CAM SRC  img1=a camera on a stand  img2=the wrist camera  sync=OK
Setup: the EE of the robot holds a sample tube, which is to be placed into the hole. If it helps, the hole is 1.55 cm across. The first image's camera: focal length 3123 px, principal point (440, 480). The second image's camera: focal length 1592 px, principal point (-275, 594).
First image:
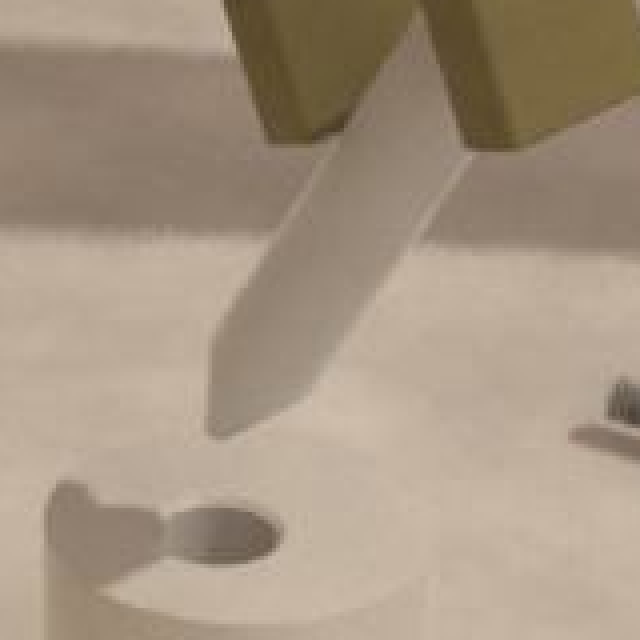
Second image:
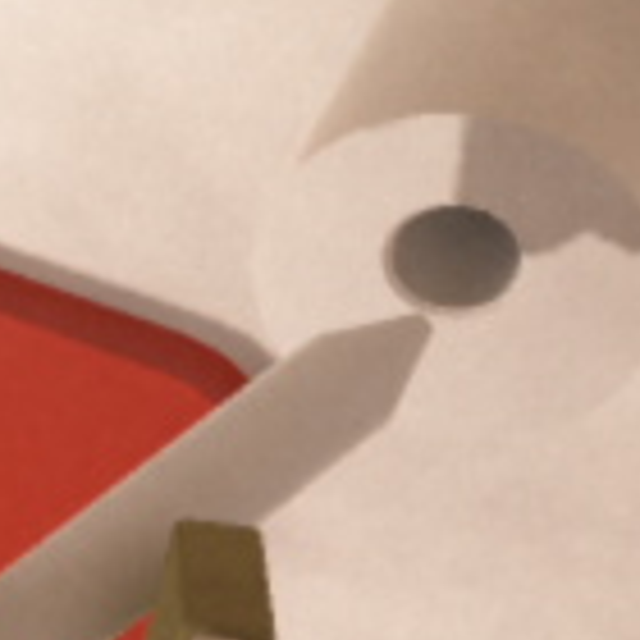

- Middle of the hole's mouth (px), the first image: (216, 530)
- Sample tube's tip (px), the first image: (217, 430)
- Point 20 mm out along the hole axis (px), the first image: (221, 388)
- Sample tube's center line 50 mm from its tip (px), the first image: (409, 140)
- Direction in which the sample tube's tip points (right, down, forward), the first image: [-0.48, 0.65, 0.60]
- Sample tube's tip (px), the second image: (421, 324)
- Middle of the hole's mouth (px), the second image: (452, 262)
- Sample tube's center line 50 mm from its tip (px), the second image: (113, 562)
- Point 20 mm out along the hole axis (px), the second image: (411, 357)
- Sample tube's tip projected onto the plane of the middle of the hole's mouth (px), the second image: (451, 257)
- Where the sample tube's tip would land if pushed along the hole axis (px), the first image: (214, 533)

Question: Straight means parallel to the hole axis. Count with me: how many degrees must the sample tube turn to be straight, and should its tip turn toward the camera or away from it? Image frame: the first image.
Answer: 15 degrees, toward the camera.

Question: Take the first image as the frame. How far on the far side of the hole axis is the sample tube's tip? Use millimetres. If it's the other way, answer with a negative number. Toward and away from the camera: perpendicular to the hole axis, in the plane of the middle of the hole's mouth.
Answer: -0.7

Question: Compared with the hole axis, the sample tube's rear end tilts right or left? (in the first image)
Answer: Right
